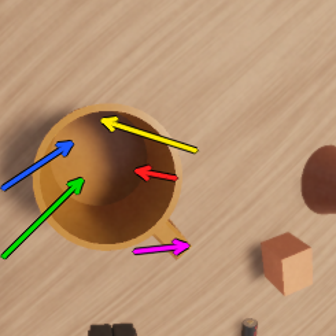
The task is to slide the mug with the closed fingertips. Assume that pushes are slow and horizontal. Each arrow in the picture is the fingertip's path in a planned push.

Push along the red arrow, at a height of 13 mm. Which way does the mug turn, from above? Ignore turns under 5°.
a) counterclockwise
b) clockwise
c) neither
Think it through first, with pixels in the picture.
The push goes from (175, 178) to (137, 171).
In the picture, it goes mostly left.
The center of mass is at (109, 172). Projected to the push's height, it's at (106, 166).
The push's line passes through the center of mass.
Pushing left, through the center of mass, slides it with almost no turn.
Answer: c
